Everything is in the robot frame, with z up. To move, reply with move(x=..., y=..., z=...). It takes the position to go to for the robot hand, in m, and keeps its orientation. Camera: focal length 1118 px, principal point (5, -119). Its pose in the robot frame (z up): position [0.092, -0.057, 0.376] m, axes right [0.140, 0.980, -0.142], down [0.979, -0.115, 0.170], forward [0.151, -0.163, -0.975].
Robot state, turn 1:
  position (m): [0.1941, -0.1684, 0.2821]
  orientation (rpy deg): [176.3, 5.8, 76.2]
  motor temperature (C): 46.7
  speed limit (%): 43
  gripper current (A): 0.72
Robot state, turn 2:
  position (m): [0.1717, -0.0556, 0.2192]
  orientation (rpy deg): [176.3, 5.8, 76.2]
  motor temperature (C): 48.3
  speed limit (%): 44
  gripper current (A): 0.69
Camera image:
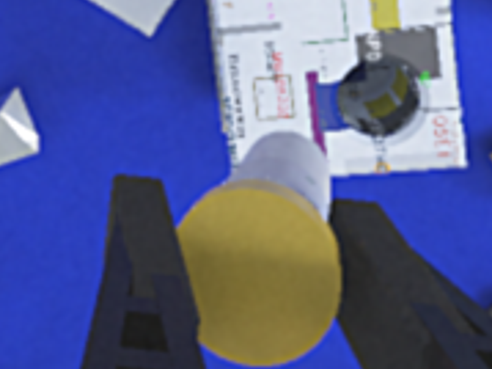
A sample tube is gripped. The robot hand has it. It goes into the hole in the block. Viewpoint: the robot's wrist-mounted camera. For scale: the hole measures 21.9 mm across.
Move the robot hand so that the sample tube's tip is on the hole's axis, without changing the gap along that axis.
move(x=0.1769, y=-0.0256, z=0.2196)
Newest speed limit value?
44%
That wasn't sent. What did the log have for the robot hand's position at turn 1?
[0.1941, -0.1684, 0.2821]
